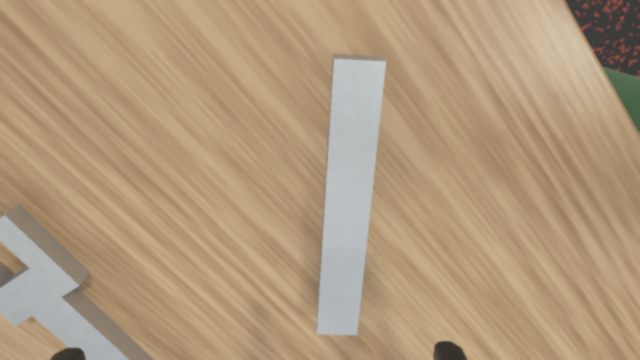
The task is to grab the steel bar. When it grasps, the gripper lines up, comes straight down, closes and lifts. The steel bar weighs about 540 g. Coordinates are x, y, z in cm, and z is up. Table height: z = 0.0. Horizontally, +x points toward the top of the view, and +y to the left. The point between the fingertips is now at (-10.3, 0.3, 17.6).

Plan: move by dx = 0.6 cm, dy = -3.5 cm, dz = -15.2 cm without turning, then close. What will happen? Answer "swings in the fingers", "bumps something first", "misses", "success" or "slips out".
misses
